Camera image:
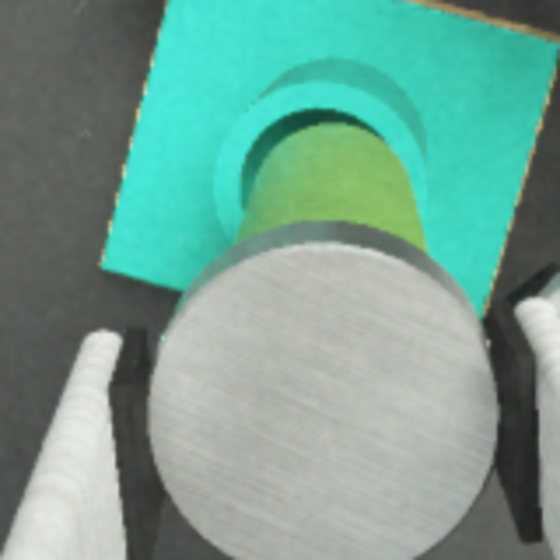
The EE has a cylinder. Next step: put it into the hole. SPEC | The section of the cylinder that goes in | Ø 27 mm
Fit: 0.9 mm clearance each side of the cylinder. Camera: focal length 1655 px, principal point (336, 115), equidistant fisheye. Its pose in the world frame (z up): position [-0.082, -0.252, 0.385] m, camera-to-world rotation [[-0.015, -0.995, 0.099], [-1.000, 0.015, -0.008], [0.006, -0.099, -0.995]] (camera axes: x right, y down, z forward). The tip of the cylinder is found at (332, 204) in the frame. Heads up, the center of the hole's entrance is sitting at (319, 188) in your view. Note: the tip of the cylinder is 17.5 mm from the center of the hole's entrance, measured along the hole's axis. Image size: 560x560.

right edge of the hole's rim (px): (401, 189)
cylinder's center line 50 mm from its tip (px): (330, 268)
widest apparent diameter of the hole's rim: 163 px
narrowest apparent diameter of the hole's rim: 159 px
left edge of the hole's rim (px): (239, 187)
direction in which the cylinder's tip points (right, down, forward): [0.01, -0.12, 0.99]
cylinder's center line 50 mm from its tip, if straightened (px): (311, 270)

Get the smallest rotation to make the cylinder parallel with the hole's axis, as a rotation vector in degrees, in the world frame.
[-3, 0, -1]

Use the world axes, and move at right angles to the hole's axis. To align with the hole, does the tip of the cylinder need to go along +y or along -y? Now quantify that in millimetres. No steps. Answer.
+y, 3.3 mm

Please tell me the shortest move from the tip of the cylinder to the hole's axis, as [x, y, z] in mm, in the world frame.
[-0.2, 3.3, -0.3]

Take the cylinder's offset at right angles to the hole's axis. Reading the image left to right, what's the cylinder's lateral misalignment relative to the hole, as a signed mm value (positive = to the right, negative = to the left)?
+3.3 mm

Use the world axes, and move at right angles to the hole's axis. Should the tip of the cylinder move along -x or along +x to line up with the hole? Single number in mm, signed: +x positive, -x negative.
-0.2

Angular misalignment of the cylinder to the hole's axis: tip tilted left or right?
left

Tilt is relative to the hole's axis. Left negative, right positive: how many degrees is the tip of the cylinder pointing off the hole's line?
-3°
